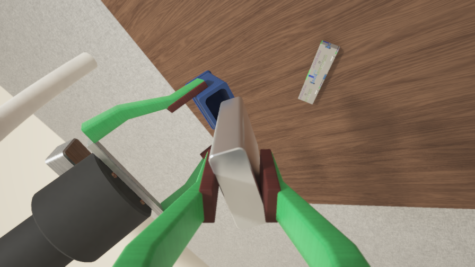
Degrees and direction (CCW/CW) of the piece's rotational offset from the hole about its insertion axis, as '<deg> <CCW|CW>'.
10.1 CW

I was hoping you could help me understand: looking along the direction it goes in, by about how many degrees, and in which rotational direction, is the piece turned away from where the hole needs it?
10.1° clockwise

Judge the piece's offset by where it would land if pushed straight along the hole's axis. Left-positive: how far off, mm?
-2.4 mm

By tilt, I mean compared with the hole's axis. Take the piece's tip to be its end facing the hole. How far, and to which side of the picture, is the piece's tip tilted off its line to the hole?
21.7° to the right

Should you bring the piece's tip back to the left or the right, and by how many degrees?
The left, 21.7°

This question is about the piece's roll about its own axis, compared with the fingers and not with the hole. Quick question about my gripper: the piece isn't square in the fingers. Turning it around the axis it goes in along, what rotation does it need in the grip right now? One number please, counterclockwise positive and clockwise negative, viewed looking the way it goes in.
-17.4°
